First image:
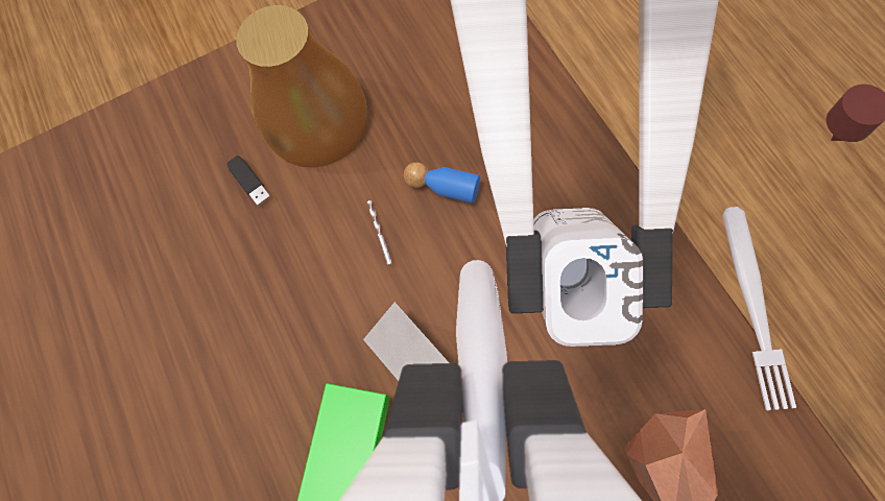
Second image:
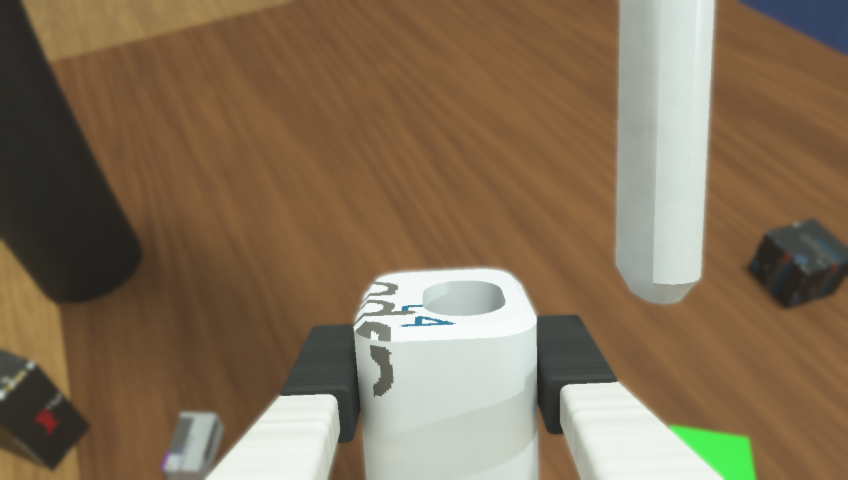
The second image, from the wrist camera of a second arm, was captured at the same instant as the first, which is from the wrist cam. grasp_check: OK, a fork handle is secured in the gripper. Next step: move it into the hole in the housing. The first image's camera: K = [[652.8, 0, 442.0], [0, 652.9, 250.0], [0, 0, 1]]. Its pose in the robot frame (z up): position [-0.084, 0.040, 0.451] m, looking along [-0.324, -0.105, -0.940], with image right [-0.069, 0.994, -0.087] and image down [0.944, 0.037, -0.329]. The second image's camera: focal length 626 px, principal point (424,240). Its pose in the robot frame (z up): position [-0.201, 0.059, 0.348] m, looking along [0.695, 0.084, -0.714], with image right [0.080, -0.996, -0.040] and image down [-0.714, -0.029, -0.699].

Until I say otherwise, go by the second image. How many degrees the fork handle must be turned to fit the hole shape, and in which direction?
12° clockwise

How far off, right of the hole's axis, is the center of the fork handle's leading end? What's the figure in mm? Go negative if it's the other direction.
30

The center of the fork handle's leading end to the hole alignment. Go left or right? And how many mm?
Left, 30 mm

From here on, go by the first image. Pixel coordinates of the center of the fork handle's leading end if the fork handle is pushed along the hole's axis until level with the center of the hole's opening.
(479,281)

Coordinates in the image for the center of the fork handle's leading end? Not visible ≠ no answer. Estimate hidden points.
(479,282)

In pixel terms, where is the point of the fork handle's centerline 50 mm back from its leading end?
(481,344)

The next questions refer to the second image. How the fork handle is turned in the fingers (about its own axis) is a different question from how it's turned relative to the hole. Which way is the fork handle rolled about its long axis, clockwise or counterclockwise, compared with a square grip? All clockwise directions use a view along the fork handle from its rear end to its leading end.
Counterclockwise

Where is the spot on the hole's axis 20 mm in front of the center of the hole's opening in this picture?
(458,173)

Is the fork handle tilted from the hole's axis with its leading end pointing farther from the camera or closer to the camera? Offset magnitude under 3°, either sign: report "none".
none

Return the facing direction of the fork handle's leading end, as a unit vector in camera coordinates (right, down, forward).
[0.06, 0.97, 0.24]

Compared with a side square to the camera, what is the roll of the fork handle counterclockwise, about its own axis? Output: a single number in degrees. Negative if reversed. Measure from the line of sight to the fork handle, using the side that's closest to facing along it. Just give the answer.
31

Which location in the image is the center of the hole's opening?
(463,296)

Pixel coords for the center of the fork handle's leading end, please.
(655,294)

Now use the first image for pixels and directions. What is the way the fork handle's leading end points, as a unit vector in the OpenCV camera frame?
[0.04, -0.21, 0.98]

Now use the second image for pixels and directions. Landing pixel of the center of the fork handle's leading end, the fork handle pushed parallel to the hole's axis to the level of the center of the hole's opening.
(655,295)

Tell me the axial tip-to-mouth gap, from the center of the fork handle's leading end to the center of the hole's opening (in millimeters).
0 mm

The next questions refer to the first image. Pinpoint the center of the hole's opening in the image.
(583,289)

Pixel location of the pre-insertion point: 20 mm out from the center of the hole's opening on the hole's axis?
(596,312)

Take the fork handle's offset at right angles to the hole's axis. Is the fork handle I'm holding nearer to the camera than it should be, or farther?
It's nearer than it should be.
